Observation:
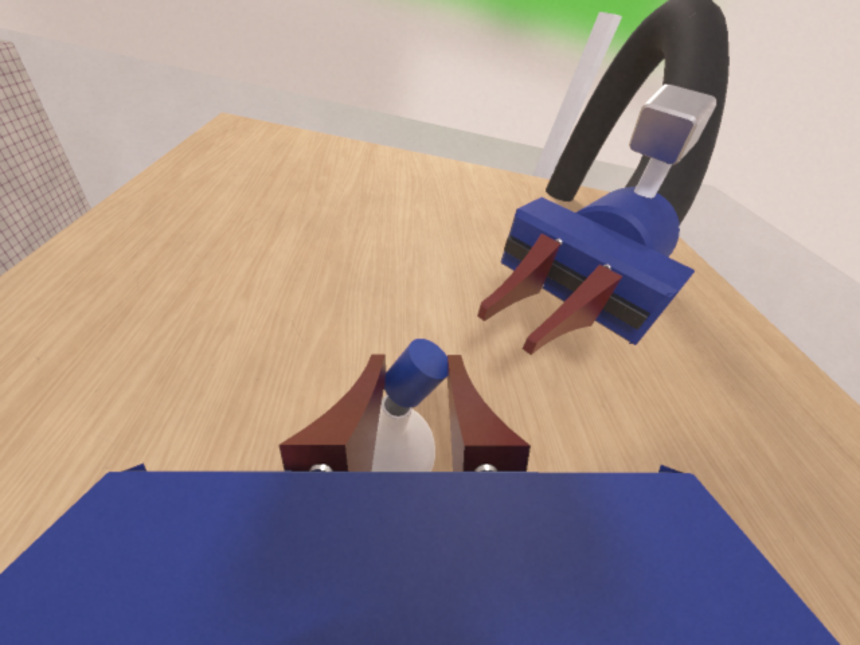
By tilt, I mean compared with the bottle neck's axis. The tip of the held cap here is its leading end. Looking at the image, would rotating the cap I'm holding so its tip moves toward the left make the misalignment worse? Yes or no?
Yes
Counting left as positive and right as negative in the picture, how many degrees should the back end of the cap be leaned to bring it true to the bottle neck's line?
19.8°
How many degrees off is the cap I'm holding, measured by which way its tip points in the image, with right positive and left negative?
-19.8°
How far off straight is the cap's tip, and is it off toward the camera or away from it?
6.3°, toward the camera
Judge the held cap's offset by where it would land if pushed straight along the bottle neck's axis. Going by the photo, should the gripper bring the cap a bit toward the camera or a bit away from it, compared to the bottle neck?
A bit away from the camera, 1.7 mm.
